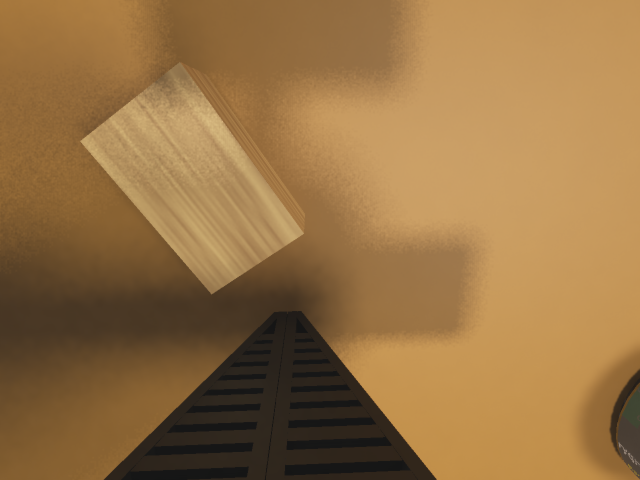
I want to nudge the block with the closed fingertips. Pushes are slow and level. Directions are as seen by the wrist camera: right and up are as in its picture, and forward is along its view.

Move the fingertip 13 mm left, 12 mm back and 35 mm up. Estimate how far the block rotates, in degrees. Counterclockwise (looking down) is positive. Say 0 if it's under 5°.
0
